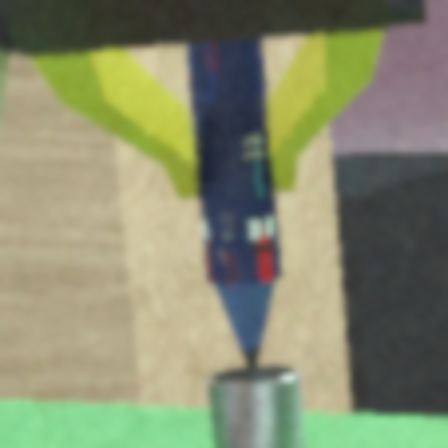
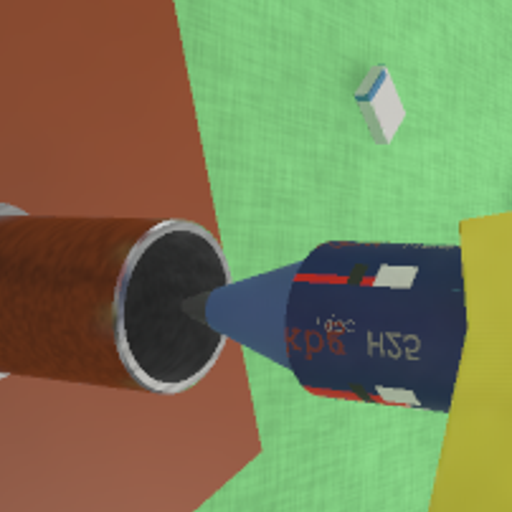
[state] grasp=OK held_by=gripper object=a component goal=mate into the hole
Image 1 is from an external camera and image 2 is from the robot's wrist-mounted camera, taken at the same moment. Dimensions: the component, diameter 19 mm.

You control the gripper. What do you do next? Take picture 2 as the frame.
It's lined up and straight, so push it straight in.
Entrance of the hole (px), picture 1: [253, 374]
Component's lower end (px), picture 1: [252, 369]
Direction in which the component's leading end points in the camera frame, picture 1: [0.07, 0.96, 0.26]
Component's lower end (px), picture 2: [185, 306]
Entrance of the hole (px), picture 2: [179, 306]
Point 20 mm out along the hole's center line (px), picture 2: [303, 315]
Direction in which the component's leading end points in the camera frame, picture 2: [-0.88, -0.01, 0.47]
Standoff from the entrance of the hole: 1.1 mm
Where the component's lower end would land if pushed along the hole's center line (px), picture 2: [179, 305]
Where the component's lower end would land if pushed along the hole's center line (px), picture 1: [253, 374]
